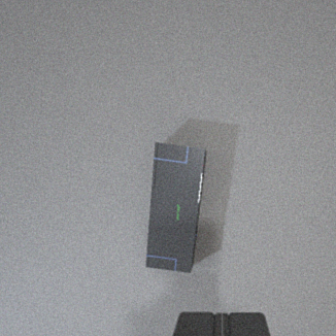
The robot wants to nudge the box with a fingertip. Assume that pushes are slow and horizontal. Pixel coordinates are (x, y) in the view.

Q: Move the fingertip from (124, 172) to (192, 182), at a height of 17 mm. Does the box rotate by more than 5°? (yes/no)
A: yes
